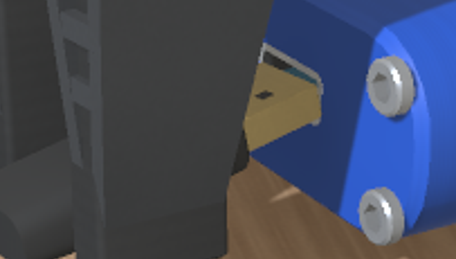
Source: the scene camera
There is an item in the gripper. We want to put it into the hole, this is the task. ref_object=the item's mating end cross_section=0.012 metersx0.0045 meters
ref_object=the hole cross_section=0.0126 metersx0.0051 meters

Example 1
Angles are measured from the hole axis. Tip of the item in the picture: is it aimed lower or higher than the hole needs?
higher

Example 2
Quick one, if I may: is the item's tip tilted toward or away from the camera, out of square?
Toward

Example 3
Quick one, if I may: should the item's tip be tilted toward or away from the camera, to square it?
Away

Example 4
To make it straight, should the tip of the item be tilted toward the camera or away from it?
The tip should be tilted 2.3° away from the camera.

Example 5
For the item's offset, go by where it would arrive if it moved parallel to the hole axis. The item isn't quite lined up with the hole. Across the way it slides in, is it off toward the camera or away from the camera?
toward

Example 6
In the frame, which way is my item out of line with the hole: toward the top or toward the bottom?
bottom

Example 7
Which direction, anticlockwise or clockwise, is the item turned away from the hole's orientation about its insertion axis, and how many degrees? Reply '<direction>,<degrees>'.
anticlockwise,3.9

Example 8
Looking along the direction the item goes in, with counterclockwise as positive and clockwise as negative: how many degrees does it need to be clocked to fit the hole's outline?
-3.9°

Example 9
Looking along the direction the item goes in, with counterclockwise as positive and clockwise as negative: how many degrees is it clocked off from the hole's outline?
3.9°
